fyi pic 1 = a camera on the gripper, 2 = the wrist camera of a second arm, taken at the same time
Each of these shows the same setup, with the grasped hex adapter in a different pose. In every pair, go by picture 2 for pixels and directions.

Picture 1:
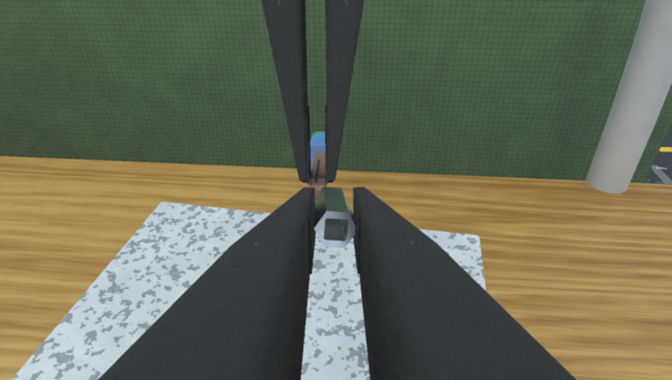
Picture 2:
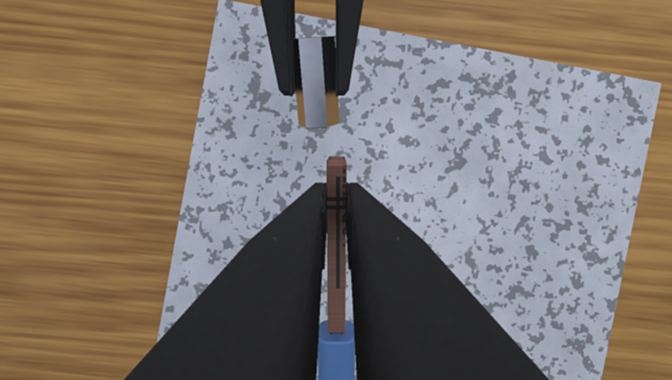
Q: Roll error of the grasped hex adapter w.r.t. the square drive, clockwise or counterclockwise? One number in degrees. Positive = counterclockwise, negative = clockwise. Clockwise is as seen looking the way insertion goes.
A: -5
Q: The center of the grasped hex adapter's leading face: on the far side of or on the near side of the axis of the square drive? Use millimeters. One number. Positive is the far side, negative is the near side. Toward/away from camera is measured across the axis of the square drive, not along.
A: -0.2
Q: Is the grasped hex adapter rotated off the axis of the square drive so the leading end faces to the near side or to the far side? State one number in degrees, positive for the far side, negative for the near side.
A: 0
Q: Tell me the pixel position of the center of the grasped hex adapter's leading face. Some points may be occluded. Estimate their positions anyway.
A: (319, 124)
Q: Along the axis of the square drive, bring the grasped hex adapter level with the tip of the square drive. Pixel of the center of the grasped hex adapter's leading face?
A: (319, 158)
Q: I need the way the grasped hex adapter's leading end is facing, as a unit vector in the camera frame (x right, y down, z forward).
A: [0.06, 0.94, 0.34]
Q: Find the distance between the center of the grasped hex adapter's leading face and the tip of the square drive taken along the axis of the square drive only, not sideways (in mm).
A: 10.8 mm

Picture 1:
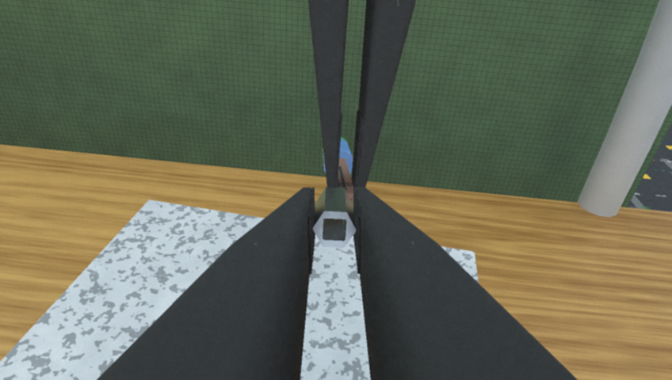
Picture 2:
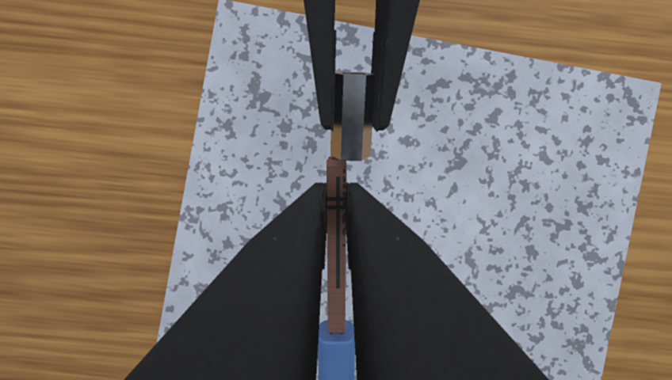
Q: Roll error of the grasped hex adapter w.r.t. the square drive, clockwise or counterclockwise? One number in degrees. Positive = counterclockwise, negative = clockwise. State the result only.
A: 0
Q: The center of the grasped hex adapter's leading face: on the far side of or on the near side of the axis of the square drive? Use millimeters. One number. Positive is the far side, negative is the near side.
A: -0.1
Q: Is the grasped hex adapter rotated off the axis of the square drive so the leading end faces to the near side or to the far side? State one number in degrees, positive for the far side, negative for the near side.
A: -1
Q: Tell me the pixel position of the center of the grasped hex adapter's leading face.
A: (350, 156)
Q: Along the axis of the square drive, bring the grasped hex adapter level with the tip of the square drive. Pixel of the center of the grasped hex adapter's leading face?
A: (350, 158)
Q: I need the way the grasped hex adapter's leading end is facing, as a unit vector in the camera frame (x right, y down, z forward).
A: [-0.03, 0.94, 0.33]
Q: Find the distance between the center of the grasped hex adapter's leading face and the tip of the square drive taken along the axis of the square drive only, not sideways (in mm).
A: 0.6 mm

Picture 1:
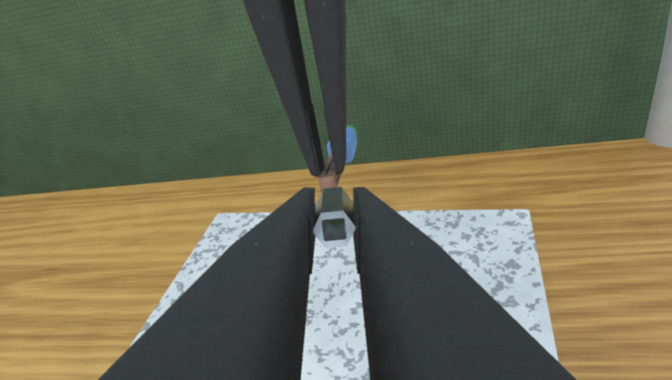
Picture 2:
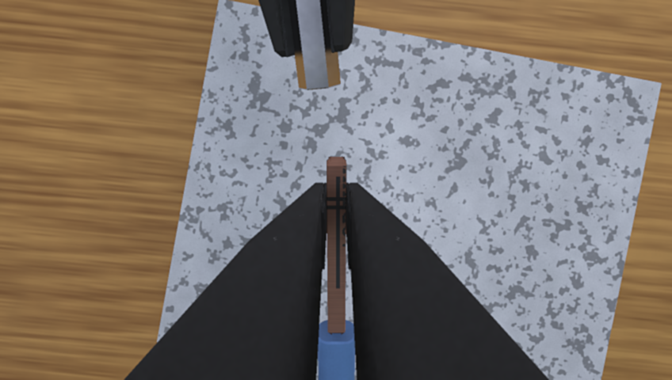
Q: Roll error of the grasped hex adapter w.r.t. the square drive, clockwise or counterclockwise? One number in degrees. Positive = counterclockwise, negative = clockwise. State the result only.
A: -4
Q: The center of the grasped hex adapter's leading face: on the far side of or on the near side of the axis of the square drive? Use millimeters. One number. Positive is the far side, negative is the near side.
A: 0.3
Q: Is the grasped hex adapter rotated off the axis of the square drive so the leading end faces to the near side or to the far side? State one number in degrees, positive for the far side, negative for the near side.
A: 0
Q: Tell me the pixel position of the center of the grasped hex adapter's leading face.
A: (319, 86)
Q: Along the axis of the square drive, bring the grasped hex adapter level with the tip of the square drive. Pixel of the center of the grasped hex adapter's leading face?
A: (320, 158)
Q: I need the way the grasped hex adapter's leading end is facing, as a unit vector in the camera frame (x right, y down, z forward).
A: [0.10, 0.94, 0.34]
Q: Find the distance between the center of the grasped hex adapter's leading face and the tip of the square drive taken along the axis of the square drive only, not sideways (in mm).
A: 22.2 mm

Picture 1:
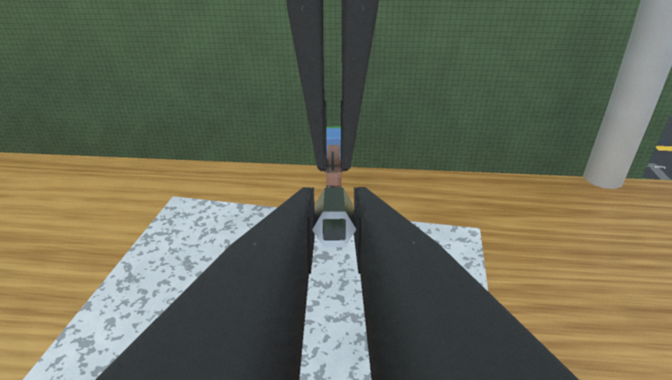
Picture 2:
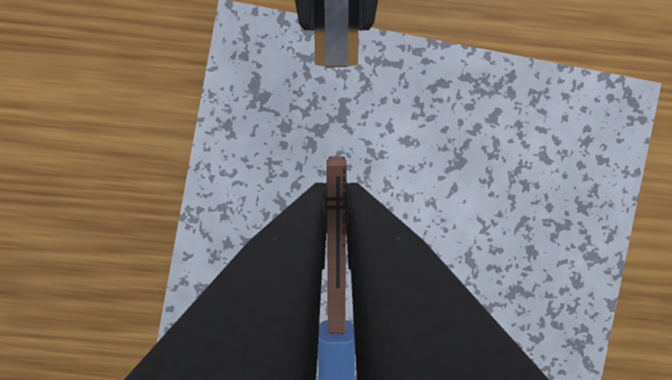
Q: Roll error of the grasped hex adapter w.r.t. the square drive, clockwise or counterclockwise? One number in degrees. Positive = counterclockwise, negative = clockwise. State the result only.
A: 0
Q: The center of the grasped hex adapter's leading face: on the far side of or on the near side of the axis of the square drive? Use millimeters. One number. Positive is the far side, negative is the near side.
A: 0.0
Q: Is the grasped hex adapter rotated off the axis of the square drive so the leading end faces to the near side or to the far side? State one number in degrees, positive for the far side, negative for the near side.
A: 0
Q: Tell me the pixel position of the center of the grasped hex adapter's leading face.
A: (336, 65)
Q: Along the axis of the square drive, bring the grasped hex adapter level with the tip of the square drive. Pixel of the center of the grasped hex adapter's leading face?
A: (336, 158)
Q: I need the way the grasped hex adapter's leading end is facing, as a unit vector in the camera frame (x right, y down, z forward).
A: [0.00, 0.94, 0.34]
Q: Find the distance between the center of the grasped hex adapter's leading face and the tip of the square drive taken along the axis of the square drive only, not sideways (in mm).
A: 28.4 mm

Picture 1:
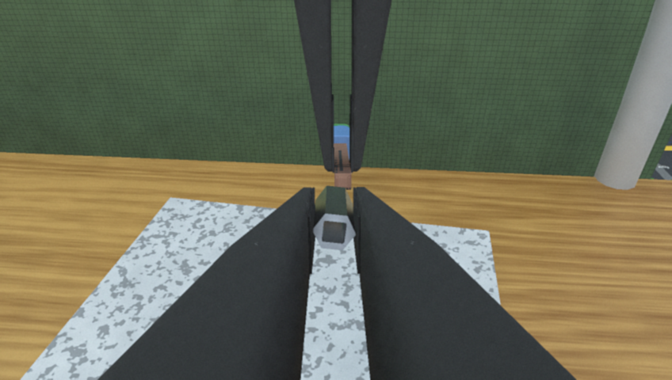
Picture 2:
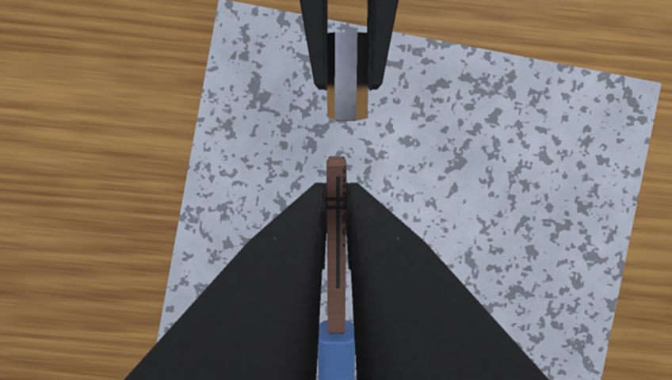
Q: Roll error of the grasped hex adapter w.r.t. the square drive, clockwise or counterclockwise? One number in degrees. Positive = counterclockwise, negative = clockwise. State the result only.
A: -7
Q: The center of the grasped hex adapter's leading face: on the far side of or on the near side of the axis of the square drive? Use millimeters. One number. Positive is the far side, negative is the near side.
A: 3.4
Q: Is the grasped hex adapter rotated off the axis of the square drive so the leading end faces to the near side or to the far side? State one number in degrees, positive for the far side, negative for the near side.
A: -3
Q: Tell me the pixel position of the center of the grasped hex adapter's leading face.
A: (347, 118)
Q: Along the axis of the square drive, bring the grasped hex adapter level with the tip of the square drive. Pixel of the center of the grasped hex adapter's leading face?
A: (346, 155)
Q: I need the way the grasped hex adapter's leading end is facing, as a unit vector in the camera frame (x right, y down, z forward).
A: [0.00, 0.96, 0.29]
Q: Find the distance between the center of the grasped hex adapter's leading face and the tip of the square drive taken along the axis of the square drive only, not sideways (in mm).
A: 12.0 mm
